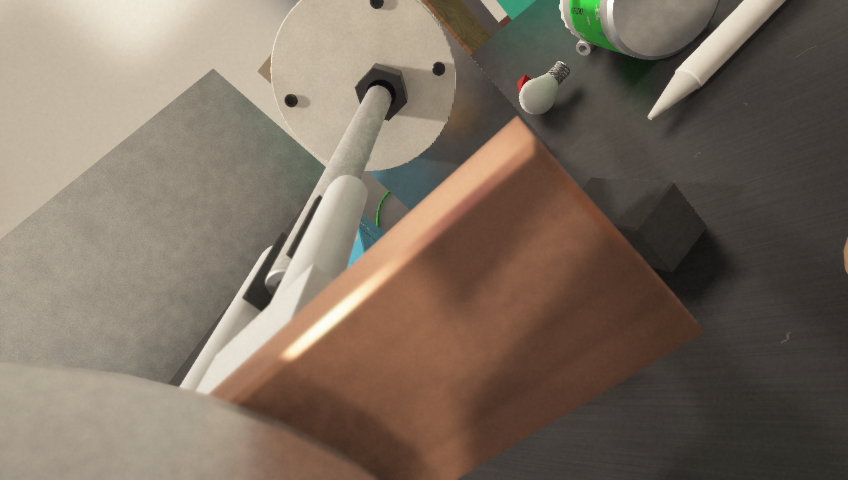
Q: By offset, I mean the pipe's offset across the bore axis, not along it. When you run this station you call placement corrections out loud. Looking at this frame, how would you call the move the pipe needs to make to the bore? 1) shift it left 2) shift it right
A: 2
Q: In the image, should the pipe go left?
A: No
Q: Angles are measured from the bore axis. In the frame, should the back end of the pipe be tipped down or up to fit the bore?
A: up
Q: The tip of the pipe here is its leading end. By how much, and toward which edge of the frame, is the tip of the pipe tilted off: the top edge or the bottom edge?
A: 8.1° toward the top edge
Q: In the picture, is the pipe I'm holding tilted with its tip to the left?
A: No
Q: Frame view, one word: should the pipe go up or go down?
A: up
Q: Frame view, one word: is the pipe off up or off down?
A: down
